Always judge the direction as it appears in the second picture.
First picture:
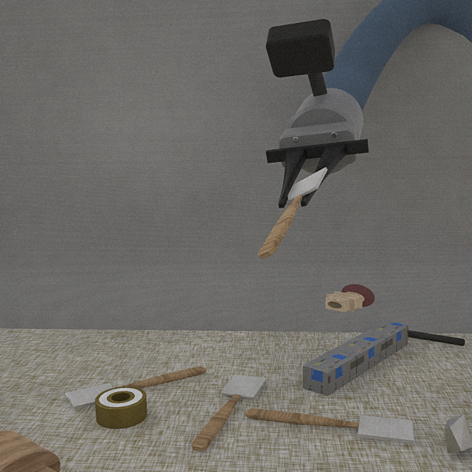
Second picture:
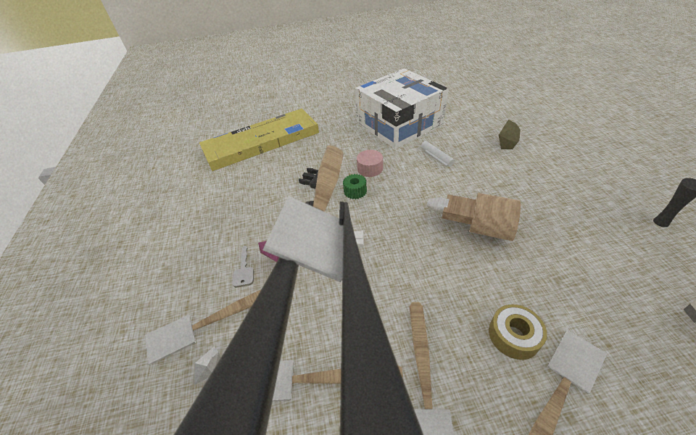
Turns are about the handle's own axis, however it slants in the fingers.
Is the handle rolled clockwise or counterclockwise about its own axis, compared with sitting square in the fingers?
clockwise
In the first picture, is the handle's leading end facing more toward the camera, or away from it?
toward
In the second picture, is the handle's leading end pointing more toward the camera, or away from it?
away
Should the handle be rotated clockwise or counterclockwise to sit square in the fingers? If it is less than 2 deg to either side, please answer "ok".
counterclockwise
